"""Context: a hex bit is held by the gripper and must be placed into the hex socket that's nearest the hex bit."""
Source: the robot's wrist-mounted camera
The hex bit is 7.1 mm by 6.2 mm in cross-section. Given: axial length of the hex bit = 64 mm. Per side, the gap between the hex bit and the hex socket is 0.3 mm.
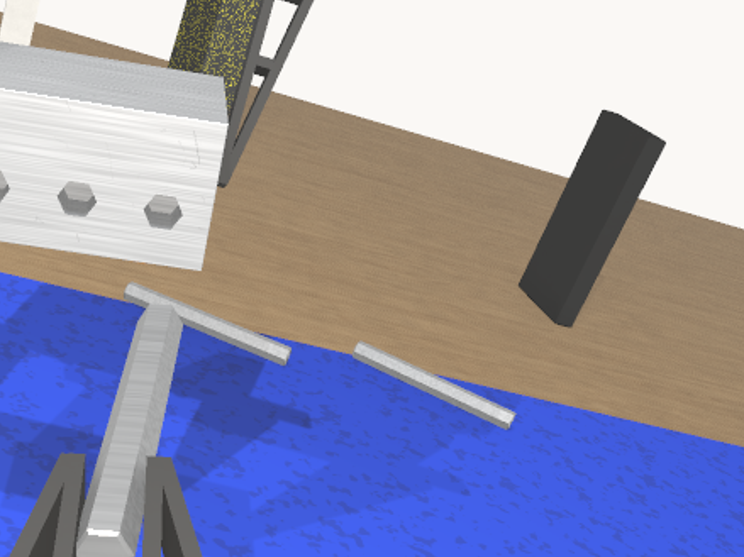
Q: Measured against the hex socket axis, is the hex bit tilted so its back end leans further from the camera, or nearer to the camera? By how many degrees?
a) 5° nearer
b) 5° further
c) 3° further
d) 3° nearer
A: d
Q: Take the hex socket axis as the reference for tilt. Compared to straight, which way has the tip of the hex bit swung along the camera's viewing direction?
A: Away from the camera
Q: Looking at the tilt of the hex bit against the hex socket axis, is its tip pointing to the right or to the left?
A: right
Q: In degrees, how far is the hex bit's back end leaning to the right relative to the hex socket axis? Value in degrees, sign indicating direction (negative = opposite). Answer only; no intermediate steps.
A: -5
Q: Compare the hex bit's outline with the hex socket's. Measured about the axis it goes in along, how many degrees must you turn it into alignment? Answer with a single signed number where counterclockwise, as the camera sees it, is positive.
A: -7 degrees
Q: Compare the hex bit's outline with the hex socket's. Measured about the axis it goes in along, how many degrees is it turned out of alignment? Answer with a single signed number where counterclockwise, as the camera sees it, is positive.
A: +7 degrees
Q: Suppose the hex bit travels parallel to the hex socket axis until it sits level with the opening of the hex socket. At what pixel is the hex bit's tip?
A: (164, 191)
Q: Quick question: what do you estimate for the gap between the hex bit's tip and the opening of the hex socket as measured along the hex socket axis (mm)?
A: 56.9 mm
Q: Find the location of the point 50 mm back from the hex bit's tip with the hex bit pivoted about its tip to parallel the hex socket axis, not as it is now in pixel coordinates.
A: (154, 507)
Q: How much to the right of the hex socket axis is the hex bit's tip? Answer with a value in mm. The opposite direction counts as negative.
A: +0.2
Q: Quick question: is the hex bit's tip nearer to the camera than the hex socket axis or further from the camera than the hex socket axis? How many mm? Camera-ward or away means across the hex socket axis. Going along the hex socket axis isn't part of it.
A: nearer, 4.2 mm
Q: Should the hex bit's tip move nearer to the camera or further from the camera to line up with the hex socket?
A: further
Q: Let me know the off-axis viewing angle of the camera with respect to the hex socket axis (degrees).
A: 21°
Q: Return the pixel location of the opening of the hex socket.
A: (163, 212)
